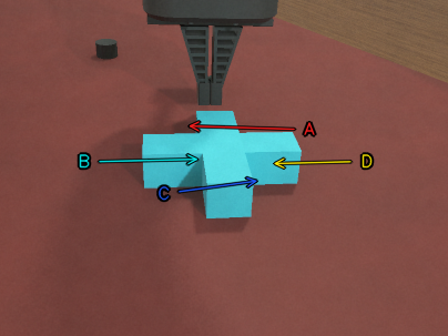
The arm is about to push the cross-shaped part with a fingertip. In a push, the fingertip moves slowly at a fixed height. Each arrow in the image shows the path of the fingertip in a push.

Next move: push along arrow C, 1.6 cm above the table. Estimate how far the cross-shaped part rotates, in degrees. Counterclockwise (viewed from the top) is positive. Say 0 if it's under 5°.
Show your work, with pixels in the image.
The push goes from [178, 191] to [255, 181].
In the image, it goes mostly right.
The center of mass is at [221, 159].
The push's line passes below the center of mass.
Pushing right, below the center of mass, turns it counterclockwise.
Answer: 39
